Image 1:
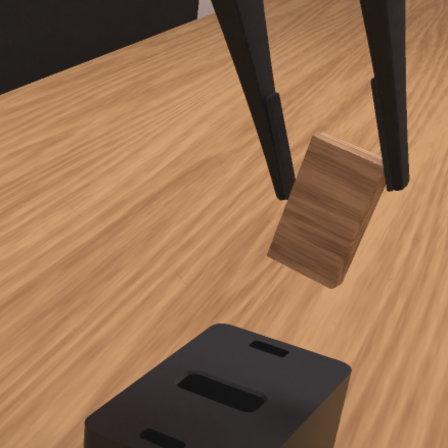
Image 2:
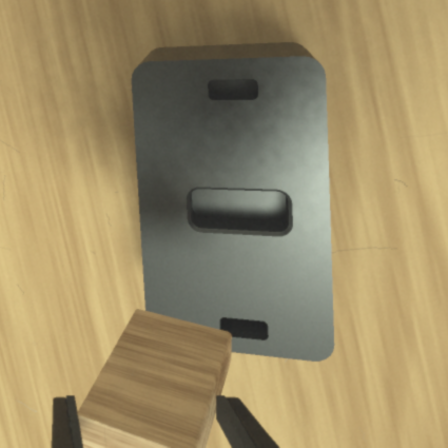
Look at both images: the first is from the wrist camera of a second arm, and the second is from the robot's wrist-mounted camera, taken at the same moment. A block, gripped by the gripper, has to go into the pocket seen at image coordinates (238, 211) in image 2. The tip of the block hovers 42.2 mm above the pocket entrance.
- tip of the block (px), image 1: (303, 269)
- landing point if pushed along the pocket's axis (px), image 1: (282, 385)
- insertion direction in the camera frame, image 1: [-0.04, 0.85, 0.52]
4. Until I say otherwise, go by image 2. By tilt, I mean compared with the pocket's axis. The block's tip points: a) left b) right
b
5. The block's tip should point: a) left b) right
a
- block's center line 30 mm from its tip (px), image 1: (340, 179)
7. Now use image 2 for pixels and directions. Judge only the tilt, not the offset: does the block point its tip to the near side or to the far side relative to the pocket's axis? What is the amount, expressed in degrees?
near side, 4.5°
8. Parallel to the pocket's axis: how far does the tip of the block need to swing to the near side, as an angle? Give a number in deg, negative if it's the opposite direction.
-4.5
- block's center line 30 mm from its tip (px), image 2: (145, 418)
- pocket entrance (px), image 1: (220, 390)
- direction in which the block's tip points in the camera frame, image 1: [-0.22, 0.80, 0.55]
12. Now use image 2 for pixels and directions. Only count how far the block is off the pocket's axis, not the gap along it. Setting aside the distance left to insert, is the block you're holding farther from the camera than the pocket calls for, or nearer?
Farther
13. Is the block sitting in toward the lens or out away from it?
out
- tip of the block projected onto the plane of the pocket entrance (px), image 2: (190, 259)
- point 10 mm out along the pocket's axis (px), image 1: (224, 364)
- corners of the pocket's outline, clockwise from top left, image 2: (189, 189), (288, 193), (289, 234), (191, 228)
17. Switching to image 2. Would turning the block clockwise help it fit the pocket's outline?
No.
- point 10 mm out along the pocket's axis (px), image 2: (238, 224)
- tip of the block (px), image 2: (181, 334)
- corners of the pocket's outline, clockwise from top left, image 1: (174, 383), (192, 369), (267, 396), (250, 412)
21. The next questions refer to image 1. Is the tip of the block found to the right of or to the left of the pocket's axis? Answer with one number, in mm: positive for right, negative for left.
+19.6
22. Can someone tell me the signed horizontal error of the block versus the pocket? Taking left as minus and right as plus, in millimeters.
+19.6 mm
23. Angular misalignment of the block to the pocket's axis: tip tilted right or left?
left
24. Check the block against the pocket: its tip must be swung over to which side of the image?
Right
